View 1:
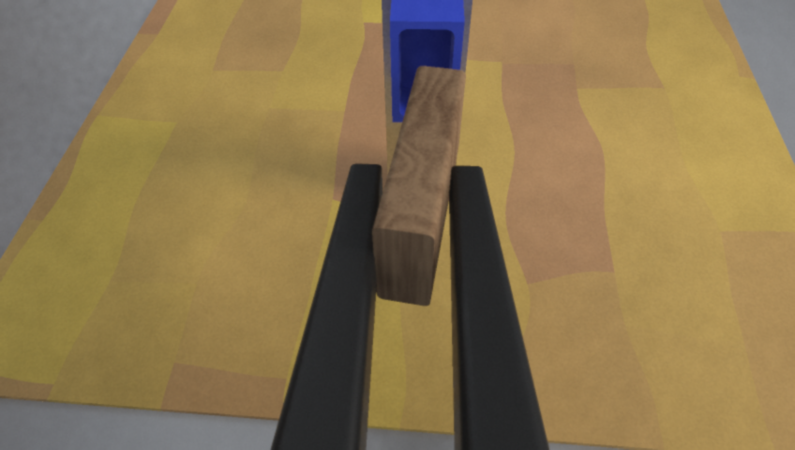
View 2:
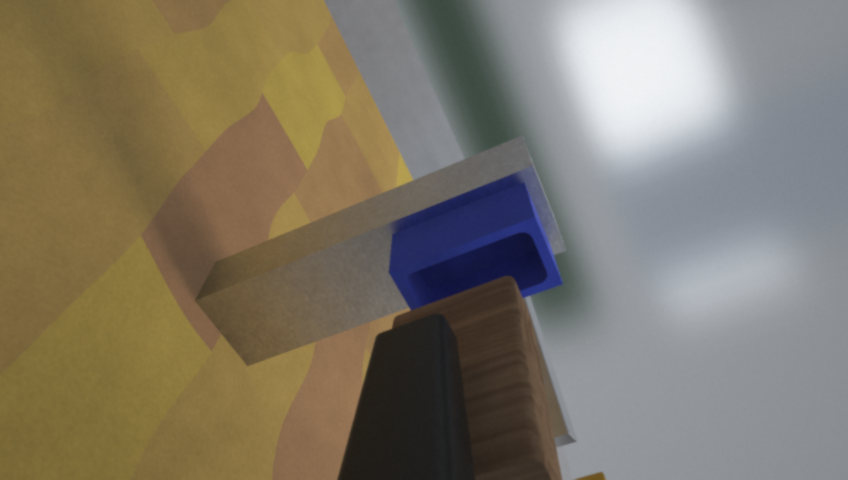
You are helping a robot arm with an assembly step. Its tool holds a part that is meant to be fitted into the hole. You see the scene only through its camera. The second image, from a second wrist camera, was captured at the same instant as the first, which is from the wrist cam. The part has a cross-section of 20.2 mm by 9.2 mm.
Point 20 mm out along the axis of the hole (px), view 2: x=486, y=365
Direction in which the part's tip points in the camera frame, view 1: [0.19, -0.77, 0.60]
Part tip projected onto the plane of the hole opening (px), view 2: x=460, y=299
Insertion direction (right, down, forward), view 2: [0.00, -0.52, 0.85]
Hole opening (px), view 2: x=476, y=278
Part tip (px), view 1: x=438, y=110
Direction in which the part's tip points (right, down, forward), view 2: [0.06, -0.39, 0.92]
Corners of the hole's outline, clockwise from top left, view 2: x=402, y=276, x=528, y=228, x=550, y=280, x=428, y=323

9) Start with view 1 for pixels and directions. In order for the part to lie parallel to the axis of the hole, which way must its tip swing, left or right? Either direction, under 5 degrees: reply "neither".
Left

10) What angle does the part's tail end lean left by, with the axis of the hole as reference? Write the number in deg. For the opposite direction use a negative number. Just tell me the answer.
9
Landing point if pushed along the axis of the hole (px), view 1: x=438, y=92
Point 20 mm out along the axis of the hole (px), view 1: x=424, y=148

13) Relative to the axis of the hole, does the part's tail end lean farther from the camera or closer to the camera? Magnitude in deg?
Closer, 1 degree
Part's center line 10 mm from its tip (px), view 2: x=461, y=356

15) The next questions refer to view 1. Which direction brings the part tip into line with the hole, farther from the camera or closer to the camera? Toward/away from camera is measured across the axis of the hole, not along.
Closer

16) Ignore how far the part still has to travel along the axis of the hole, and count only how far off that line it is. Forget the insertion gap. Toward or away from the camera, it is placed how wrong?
Too far away from the camera
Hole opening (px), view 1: x=425, y=76
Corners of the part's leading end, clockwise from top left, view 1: x=416, y=65, x=466, y=70, x=458, y=149, x=415, y=144
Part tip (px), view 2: x=461, y=320

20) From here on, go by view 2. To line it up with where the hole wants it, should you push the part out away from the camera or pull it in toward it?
Pull in
